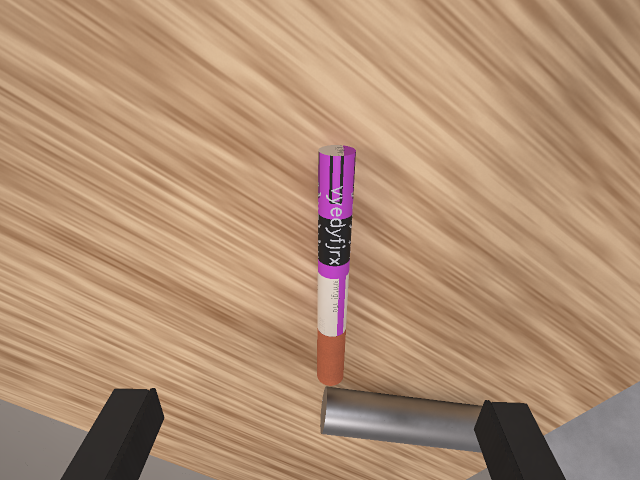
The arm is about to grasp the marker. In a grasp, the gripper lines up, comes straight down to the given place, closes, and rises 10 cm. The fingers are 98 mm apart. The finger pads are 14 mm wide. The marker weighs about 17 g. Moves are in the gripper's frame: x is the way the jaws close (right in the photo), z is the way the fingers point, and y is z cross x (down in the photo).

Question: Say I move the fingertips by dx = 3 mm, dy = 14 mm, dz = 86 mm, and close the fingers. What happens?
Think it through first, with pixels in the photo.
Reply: Open fingertips: [236, 276] and [421, 282]
Their height above the table: 5 mm
Way in: clear.
The fingers overlap it by 11 mm from their tips.
Width at the pads: 15 mm
Once gripped, the pads press on it head-on.
Weight: about 17 g
Center of mass: [333, 283], 0 mm horizontally from the middle of where it's gripped
The pads can hold that.
Answer: It's held firmly, and lifts cleanly.

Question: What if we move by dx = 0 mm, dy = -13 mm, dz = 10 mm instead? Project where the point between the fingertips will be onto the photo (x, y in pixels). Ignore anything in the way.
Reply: [320, 352]

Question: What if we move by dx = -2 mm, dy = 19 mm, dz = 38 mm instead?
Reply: [314, 356]

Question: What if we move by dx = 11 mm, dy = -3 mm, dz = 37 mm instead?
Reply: [350, 319]
